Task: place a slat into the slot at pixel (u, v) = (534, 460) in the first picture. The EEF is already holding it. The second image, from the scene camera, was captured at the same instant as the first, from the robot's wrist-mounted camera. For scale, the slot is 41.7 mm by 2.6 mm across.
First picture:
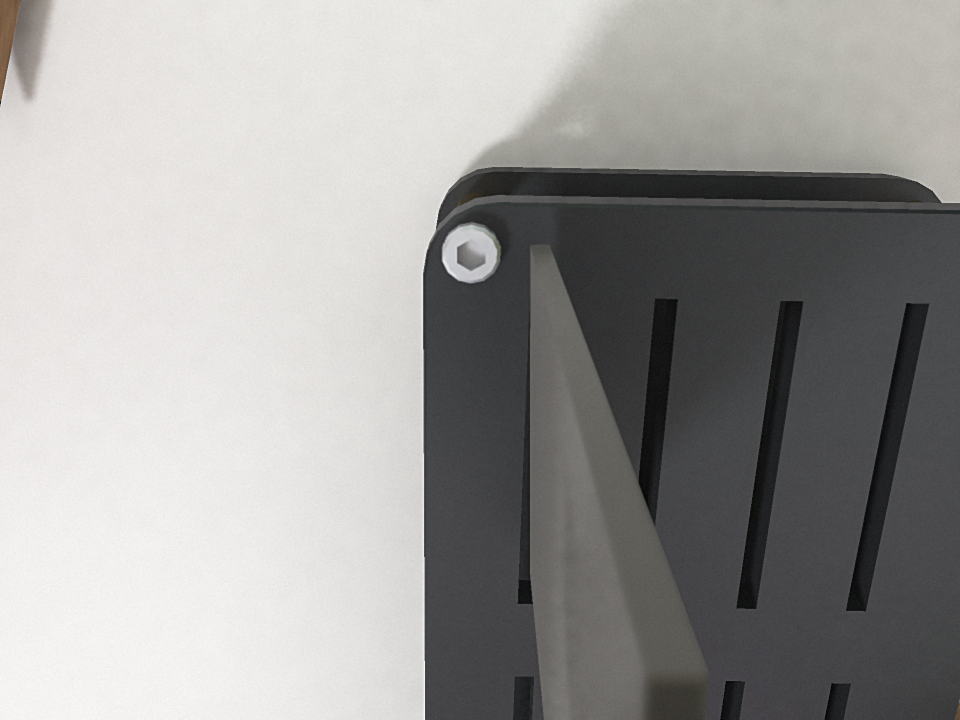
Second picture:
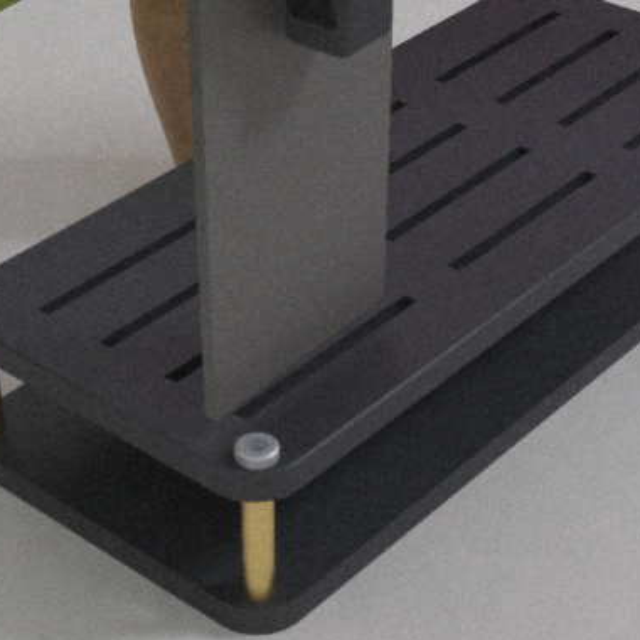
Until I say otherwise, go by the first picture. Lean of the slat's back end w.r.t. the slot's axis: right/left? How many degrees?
0°

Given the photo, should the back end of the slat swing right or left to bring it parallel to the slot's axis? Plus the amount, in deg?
0°

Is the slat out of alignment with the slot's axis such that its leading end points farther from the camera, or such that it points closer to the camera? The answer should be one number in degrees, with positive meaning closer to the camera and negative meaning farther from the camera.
0

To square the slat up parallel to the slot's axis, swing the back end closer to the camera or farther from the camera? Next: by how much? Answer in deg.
0°

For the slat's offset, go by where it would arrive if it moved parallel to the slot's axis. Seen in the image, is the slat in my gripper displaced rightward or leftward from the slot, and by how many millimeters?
Rightward, 1.2 mm

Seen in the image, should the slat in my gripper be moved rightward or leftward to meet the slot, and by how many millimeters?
Leftward, 1.2 mm

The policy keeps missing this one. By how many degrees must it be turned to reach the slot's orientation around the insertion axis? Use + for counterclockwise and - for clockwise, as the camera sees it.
-2°

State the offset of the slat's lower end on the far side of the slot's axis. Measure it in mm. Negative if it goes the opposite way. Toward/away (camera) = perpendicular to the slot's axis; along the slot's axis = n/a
-7.0

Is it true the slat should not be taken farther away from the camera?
No
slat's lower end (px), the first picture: x=538, y=420
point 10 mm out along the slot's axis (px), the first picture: x=539, y=501
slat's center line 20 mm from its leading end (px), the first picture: x=552, y=507
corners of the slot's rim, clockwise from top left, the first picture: x=529, y=296, x=552, y=296, x=537, y=604, x=517, y=603
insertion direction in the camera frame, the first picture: [0.01, -0.34, 0.94]
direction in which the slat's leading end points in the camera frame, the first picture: [0.01, -0.33, 0.94]
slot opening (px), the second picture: x=328, y=354
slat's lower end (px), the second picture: x=298, y=354
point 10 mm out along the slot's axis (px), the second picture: x=329, y=301
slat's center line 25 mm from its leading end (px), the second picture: x=298, y=212
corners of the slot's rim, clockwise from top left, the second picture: x=232, y=413, x=404, y=295, x=417, y=301, x=245, y=420
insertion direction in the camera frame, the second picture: [0.03, 0.80, 0.60]
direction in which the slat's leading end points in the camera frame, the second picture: [0.03, 0.80, 0.60]
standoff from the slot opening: 3.9 mm
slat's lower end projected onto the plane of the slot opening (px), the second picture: x=298, y=375
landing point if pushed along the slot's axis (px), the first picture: x=536, y=407
